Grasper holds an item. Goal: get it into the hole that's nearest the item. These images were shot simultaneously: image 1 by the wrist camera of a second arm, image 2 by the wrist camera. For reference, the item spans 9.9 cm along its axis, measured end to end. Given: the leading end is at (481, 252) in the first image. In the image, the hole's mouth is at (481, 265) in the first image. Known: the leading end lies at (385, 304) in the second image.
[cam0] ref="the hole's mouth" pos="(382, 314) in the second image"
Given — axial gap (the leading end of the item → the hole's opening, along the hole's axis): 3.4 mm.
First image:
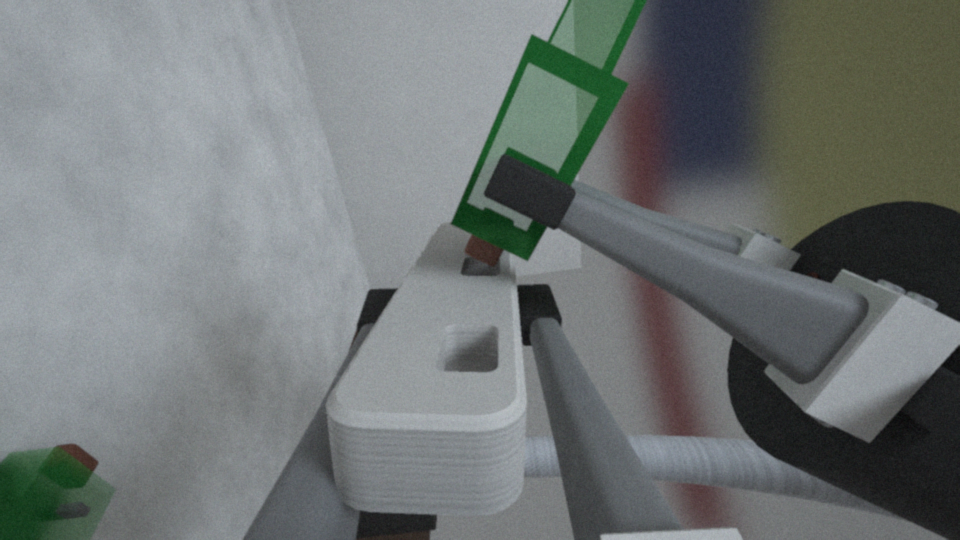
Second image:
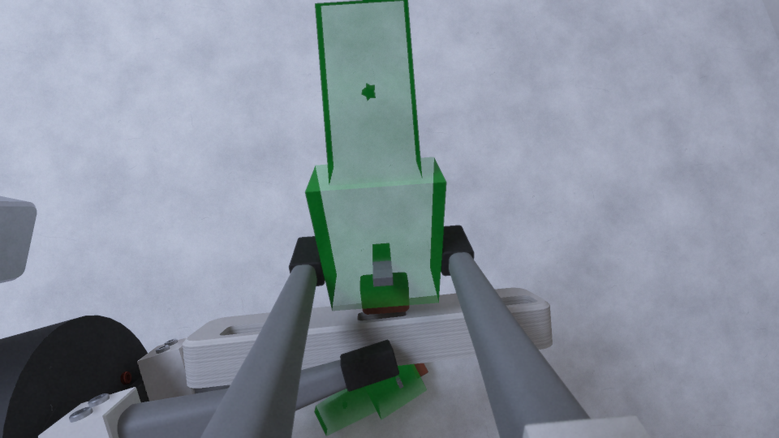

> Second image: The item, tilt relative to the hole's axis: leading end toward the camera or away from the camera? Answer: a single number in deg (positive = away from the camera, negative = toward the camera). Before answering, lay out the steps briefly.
If it were straight, the item would be seen about 75° from end-on
It's seen about 49° from end-on
Its tail end leans 75 - 49 = 26° toward the camera, so its leading end points away from the camera
=> 26
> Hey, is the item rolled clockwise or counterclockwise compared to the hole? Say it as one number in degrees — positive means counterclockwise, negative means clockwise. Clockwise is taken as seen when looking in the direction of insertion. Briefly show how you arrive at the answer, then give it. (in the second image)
Across its leading end, its midline runs from (363, 306) to (407, 303)
Matched to the hole, that would run from (363, 307) to (407, 302)
So it's rolled about 2° clockwise
=> -2
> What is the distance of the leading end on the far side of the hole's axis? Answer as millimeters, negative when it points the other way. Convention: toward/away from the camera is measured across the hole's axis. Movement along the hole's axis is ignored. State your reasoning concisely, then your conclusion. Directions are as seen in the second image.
The second image: leading end at (385, 304), hole at (382, 314)
The first image: leading end at (481, 252), hole at (481, 265)
Let g be the gap along the axis, d the offset away from the second image's camera, and s the offset to the right in the second image
s ≈ 1.7 mm
In the second image it looks 3.3 mm out along the axis: 0.96 g + 0.29 d = 3.3
In the first image it looks 0.1 mm across the axis (right is positive): -1.0 d + 0.06 s = 0.1
Solving: g = 3.4 mm, d = 0.0 mm
=> 0.0
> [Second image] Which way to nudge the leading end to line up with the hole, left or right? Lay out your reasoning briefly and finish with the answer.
Leading end at (385, 304), hole at (382, 314)
Gap along the axis ≈ 3.4 mm
Pushed straight in, it lands at (386, 313)
Its miss has a component of 4.6 px right
Scale that way ≈ 2.65 px/mm
Offset = 4.6 / 2.65 = 1.7 mm
=> left
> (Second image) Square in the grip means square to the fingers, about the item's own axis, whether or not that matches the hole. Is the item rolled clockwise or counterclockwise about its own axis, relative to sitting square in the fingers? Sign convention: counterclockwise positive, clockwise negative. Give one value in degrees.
0
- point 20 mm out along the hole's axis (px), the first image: (481, 195)
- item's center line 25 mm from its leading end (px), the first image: (520, 172)
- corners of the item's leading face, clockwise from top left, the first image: (470, 239), (497, 252), (494, 267), (463, 253)
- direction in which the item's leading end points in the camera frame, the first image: [-0.43, 0.86, 0.29]
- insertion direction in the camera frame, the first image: [0.00, 0.95, 0.30]
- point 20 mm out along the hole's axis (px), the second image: (377, 261)
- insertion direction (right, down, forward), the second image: [0.09, 1.00, 0.04]
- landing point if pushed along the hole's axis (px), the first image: (481, 264)
